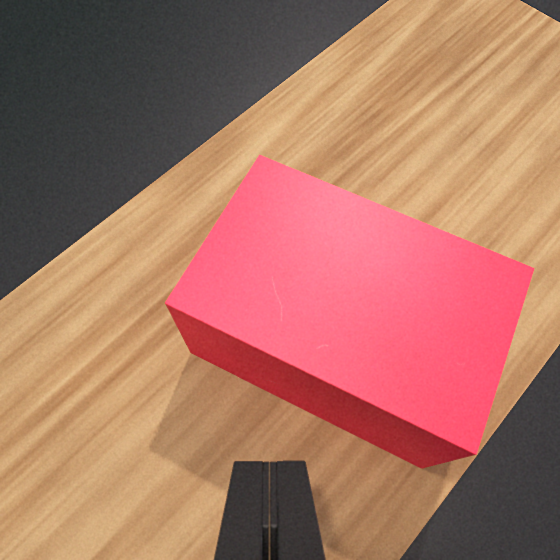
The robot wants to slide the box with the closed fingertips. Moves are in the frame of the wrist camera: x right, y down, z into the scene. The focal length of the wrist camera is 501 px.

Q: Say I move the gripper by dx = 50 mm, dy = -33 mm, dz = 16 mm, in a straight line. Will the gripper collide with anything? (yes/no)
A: yes
